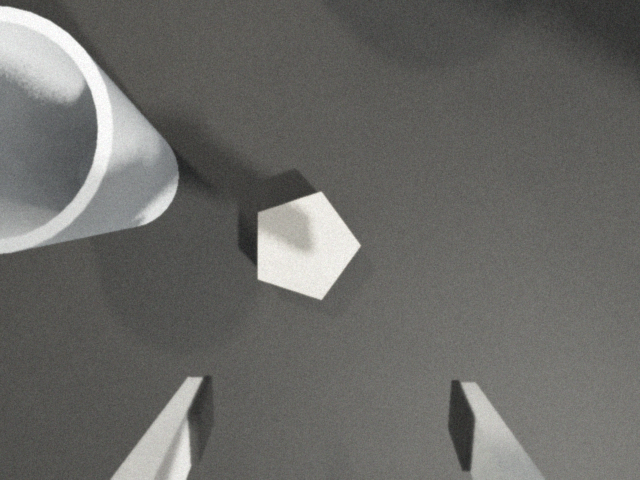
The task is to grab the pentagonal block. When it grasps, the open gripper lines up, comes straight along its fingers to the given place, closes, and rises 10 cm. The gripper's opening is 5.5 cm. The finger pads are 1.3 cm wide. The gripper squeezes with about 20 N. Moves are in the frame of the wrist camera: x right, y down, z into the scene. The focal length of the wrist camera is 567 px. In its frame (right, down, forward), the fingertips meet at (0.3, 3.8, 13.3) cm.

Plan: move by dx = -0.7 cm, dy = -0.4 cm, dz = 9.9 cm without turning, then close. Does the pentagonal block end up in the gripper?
No.
